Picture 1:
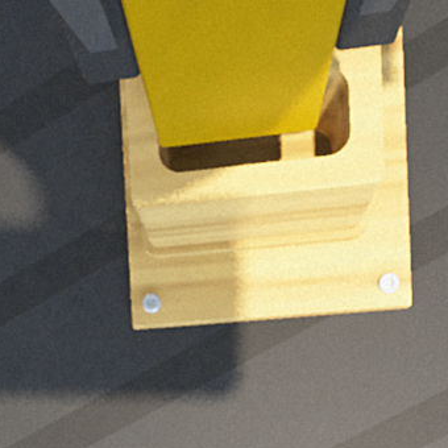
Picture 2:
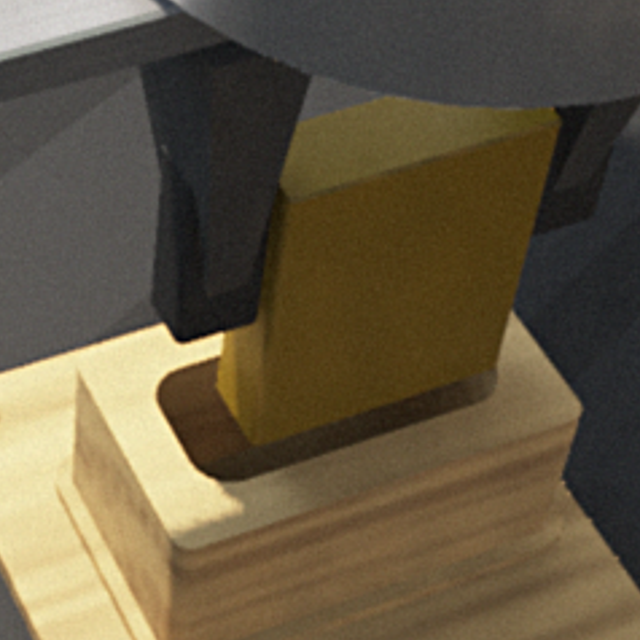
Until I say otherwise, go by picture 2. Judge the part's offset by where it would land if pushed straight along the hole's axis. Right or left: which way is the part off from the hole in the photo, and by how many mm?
Right, 3.2 mm

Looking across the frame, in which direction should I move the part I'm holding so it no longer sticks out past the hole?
To the left.

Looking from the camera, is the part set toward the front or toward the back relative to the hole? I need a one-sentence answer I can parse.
It is set toward the back.

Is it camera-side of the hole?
No.
